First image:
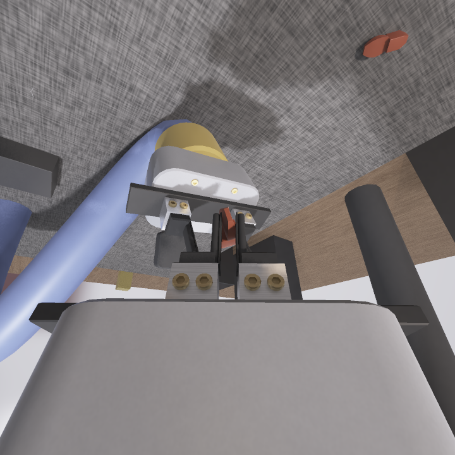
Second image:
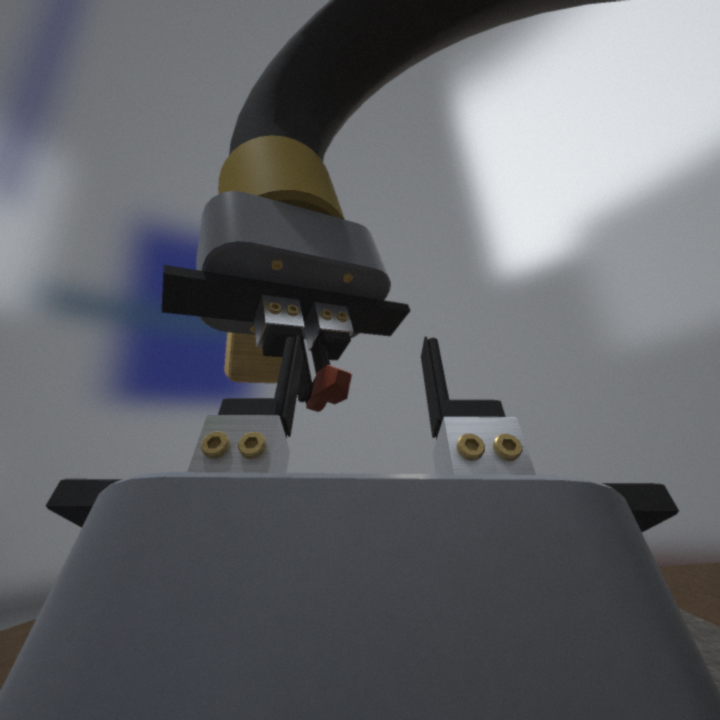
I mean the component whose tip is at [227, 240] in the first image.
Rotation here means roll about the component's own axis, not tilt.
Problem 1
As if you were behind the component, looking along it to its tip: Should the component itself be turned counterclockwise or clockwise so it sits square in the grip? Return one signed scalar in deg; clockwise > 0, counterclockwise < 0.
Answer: 17
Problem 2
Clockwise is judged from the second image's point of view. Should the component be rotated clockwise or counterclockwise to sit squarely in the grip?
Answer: Counterclockwise
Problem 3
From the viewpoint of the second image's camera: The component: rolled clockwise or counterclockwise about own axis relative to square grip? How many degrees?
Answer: Clockwise, 17°
